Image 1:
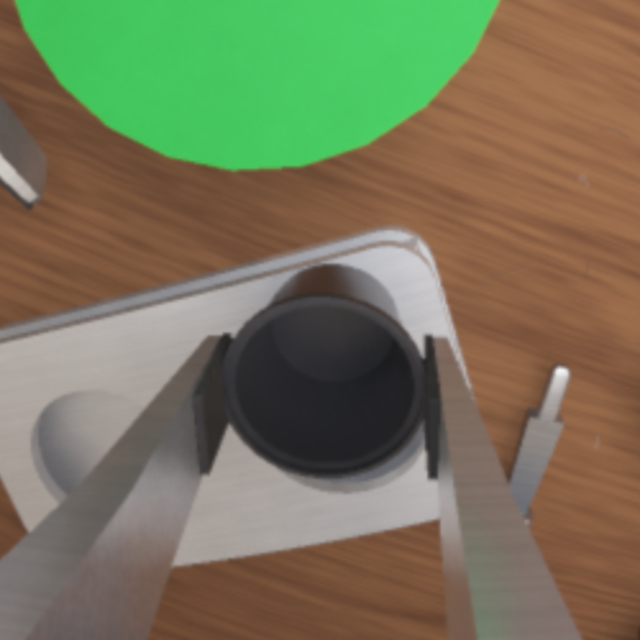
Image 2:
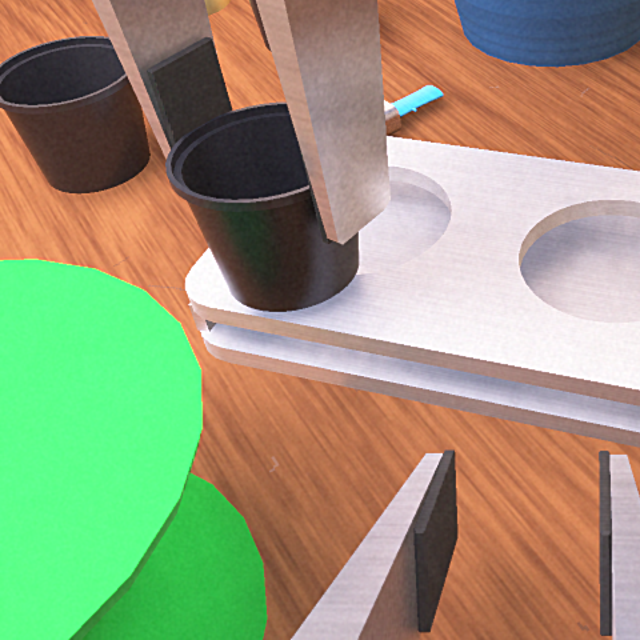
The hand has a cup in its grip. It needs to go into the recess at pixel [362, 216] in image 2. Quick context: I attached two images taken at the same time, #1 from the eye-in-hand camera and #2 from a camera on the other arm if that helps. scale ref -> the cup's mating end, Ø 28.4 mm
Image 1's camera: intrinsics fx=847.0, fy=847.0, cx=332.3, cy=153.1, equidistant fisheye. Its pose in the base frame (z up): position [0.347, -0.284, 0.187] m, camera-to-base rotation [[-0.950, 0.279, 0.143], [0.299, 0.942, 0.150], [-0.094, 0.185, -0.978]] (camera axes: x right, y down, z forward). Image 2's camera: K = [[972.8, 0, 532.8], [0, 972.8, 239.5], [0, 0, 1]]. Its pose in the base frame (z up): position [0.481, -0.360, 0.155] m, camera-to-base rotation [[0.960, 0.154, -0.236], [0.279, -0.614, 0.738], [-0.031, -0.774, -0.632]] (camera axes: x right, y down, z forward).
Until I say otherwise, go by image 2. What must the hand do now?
Swing the cup's back end 2.6° to the near side, pivoting on its leading end. Shift the cup 17 mm right and 16 mm to the far side. Then push it straight in.
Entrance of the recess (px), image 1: (339,417)
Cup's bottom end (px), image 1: (333,325)
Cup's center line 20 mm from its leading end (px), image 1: (327,367)
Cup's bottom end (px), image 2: (293,269)
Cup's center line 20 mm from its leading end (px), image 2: (275,192)
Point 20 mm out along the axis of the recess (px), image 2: (349,144)
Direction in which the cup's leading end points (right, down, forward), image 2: [0.04, 0.80, 0.60]
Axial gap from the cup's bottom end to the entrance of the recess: 2 mm
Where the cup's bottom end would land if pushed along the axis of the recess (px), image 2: (295,274)
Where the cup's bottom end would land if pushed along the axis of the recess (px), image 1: (334,322)

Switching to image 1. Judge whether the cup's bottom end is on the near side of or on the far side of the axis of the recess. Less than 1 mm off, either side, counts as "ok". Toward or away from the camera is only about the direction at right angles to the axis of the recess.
Near side

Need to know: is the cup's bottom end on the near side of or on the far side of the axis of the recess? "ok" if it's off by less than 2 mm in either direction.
Near side
